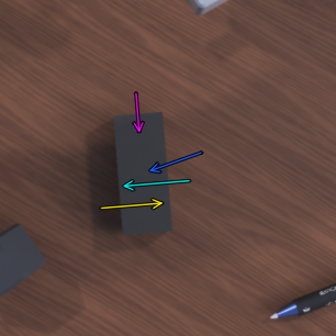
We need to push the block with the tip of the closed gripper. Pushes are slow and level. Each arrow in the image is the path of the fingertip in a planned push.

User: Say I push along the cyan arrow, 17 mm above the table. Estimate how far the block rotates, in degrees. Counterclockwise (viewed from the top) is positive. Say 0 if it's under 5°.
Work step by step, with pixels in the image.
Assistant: The push goes from (189, 180) to (124, 186).
In the image, it goes mostly left.
The center of mass is at (142, 173).
The push's line passes below the center of mass.
Pushing left, below the center of mass, turns it clockwise.
Answer: -36
